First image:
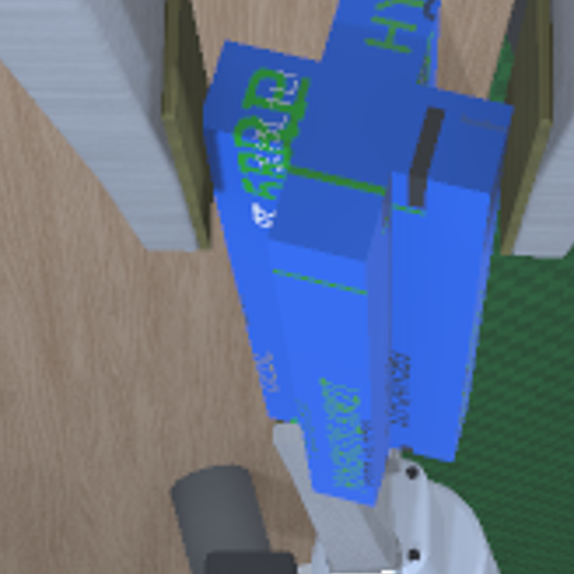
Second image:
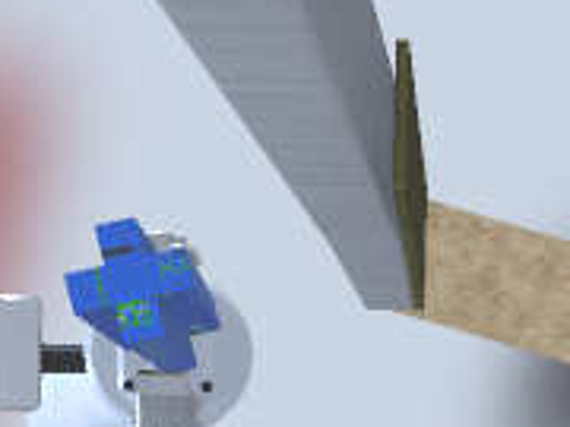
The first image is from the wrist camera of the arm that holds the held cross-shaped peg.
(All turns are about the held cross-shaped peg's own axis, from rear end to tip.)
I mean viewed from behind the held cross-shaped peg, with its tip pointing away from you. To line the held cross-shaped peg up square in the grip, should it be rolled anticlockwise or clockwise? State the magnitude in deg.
anticlockwise, 14°
